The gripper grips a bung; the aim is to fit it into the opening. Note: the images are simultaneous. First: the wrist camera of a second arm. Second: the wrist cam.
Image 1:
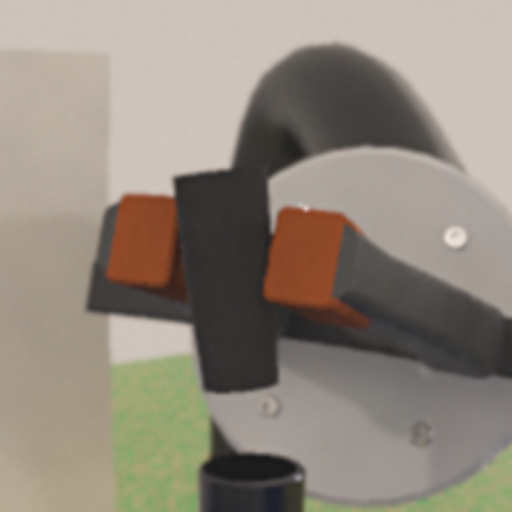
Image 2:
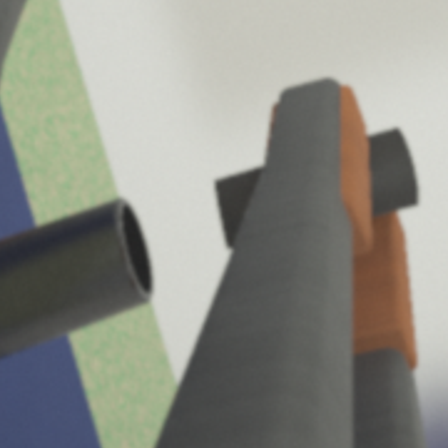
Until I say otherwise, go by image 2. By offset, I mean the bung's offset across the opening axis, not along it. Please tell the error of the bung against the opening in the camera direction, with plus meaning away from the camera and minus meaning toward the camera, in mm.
+2.3 mm
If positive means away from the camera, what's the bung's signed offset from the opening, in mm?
+2.3 mm
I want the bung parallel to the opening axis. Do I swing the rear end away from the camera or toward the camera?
Toward
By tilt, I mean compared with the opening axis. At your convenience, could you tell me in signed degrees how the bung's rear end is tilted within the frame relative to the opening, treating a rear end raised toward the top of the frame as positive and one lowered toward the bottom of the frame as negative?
-6°
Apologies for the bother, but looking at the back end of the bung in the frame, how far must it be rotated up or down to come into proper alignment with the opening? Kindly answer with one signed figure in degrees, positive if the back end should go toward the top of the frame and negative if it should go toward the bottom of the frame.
+6°
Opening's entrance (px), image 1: (252, 467)
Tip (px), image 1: (241, 385)
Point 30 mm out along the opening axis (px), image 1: (257, 248)
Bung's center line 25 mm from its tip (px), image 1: (222, 198)
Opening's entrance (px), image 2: (137, 248)
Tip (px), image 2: (220, 214)
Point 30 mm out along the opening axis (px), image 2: (340, 173)
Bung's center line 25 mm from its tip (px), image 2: (384, 171)
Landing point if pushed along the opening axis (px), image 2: (139, 243)
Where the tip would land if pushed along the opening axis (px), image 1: (239, 470)
